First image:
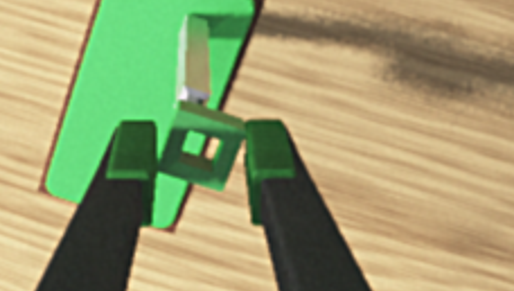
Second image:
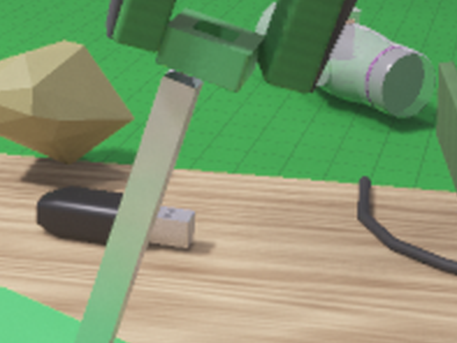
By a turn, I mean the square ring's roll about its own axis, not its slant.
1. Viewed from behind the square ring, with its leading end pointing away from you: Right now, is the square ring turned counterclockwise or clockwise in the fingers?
clockwise
